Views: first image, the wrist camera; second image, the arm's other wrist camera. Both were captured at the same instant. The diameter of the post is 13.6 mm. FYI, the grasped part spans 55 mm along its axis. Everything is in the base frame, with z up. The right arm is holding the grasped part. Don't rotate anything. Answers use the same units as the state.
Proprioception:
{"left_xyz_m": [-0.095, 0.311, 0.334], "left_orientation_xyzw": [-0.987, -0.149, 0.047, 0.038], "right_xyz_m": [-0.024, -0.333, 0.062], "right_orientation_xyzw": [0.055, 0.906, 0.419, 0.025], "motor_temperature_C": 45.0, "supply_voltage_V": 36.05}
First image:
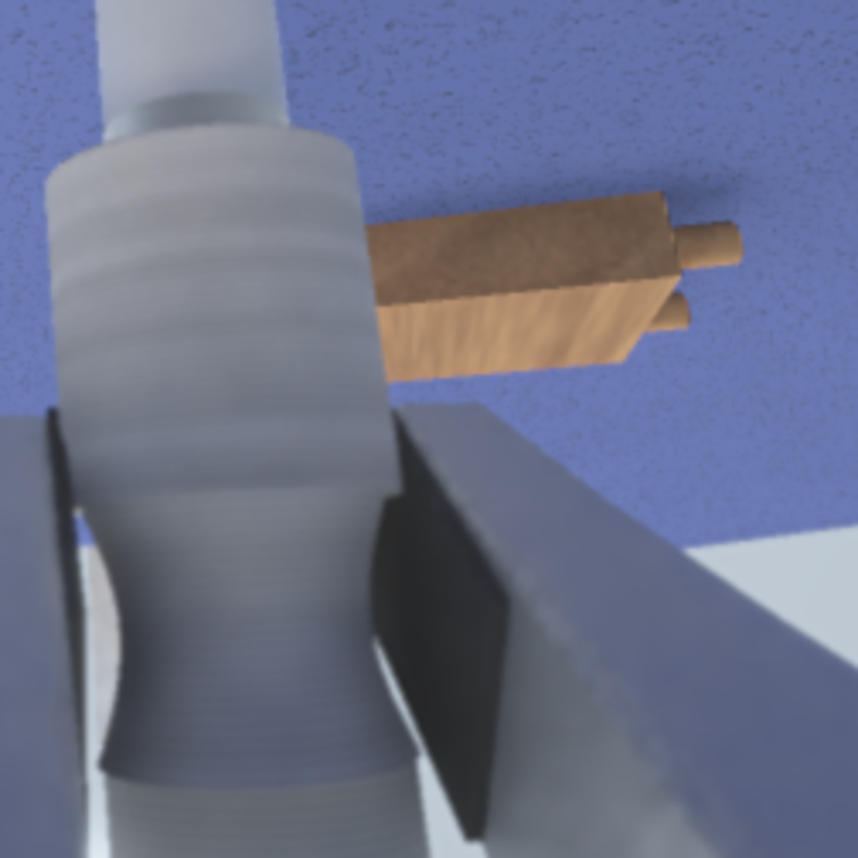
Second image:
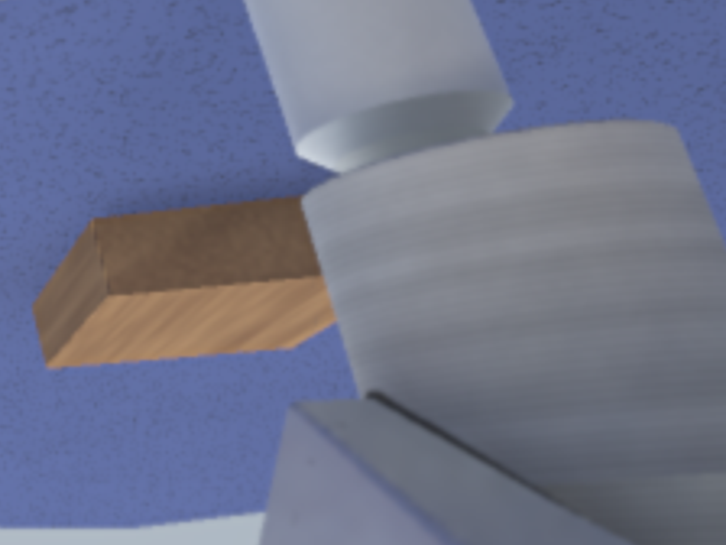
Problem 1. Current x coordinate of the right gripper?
-0.024 m
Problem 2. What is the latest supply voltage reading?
36.05 V
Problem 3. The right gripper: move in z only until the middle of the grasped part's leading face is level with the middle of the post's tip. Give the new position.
[-0.024, -0.333, 0.058]
